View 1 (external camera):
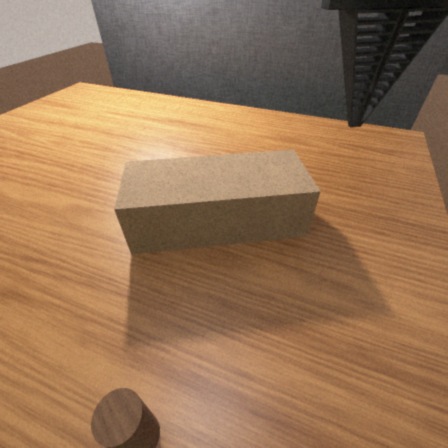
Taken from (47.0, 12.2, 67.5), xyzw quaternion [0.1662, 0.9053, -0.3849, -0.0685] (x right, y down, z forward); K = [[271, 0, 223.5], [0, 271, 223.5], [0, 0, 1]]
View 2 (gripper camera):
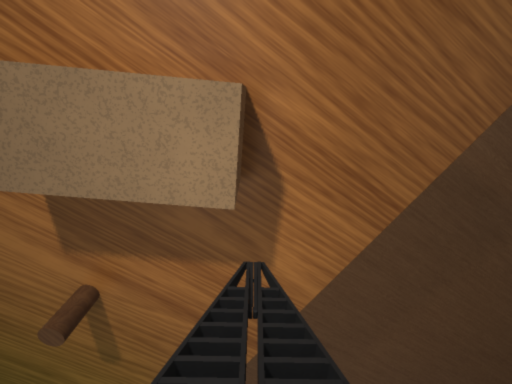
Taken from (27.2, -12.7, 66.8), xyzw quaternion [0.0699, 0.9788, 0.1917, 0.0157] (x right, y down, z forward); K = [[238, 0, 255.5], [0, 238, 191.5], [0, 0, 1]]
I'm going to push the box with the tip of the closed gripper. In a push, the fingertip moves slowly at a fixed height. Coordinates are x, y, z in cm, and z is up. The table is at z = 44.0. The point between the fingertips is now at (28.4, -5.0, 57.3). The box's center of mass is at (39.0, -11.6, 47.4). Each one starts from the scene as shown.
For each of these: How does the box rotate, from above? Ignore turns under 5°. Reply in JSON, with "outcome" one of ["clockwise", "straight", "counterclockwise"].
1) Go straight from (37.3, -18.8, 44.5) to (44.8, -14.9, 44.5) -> {"outcome": "counterclockwise"}
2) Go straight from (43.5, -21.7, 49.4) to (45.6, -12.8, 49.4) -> {"outcome": "counterclockwise"}
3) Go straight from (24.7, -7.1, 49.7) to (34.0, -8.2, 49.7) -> {"outcome": "clockwise"}
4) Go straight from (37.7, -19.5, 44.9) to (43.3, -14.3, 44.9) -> {"outcome": "counterclockwise"}
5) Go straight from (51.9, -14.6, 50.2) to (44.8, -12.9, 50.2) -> {"outcome": "straight"}
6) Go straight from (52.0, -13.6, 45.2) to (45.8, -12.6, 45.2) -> {"outcome": "straight"}
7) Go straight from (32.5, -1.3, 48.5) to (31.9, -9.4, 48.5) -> {"outcome": "counterclockwise"}
